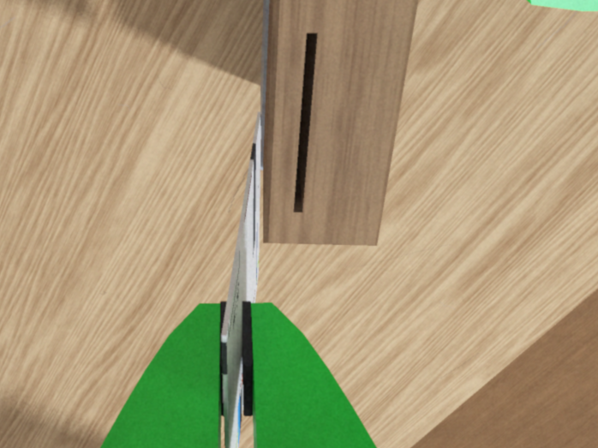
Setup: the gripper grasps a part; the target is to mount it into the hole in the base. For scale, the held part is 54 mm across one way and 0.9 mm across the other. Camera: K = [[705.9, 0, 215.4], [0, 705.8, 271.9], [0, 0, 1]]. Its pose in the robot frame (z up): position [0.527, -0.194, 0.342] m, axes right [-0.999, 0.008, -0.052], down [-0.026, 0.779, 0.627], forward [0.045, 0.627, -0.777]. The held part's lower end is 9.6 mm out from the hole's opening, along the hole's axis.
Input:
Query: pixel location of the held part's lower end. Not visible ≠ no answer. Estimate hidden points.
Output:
(258, 197)
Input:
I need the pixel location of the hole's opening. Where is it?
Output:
(304, 130)
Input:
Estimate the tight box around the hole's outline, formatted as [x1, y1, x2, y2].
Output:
[293, 33, 317, 212]
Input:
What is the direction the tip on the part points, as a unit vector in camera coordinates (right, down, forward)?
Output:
[0.12, -0.62, 0.77]
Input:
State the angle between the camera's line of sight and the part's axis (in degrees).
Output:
32.9 deg
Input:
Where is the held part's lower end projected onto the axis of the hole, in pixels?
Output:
(306, 147)
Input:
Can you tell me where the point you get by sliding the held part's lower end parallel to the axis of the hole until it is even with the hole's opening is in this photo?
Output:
(258, 180)
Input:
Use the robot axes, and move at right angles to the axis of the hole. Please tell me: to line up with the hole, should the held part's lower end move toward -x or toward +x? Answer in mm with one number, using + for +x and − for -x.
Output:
-12.6
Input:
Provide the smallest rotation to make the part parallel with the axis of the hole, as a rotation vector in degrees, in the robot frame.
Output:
[0, -4, 0]
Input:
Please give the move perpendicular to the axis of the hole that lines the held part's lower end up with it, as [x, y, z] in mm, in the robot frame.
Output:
[-12.6, -16.7, 0.0]
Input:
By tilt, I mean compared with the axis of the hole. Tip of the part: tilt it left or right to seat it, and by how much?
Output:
Left by 3.8°
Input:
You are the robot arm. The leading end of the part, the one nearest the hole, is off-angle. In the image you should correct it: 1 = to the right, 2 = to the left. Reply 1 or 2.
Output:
2
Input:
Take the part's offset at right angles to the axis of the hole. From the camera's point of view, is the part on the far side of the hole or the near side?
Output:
The far side
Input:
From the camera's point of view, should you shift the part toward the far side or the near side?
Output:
The near side
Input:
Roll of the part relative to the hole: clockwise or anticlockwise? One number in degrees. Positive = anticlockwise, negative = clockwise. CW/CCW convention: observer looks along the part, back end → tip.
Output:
1.1
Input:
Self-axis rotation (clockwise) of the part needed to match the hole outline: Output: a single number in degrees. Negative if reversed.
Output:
1.1
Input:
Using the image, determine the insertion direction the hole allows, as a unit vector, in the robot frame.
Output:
[0.00, 0.00, -1.00]
